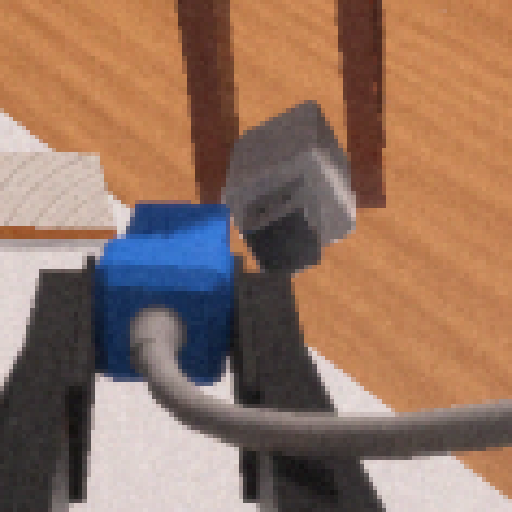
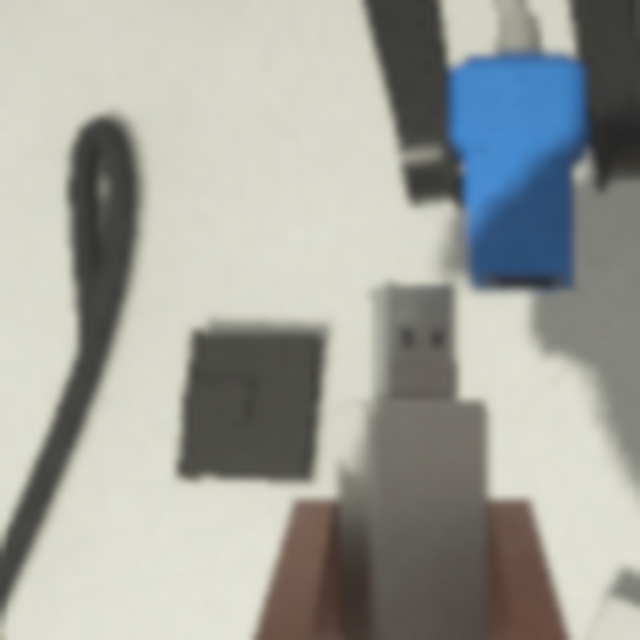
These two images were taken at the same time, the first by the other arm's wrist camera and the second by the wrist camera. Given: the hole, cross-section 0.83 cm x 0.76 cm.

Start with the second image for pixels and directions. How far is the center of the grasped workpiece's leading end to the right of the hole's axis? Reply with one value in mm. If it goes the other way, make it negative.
-12.1
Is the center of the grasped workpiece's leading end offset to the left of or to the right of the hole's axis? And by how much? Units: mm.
left, 12.1 mm
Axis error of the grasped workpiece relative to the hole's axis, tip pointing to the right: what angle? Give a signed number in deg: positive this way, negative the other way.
-0.8
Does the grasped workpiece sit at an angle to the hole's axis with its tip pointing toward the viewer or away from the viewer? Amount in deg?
toward, 2.4 degrees
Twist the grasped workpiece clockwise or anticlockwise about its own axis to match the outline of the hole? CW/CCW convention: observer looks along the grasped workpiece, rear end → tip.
anticlockwise
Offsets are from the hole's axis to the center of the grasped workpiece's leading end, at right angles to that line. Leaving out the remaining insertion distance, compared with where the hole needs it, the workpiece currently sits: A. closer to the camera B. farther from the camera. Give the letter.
B
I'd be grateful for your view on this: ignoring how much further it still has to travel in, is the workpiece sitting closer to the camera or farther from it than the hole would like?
farther
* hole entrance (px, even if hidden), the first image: (181, 244)
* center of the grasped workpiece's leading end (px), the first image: (286, 246)
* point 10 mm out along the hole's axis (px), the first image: (190, 213)
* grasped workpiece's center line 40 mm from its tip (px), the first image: (294, 150)
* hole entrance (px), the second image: (522, 283)
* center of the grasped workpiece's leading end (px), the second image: (408, 288)
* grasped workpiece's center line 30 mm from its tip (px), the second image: (412, 571)
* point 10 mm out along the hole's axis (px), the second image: (523, 377)
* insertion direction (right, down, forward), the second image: [0.00, -1.00, 0.02]
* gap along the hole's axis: 0.3 mm
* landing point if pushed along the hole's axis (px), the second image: (408, 285)
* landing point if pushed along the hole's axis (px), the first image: (285, 247)
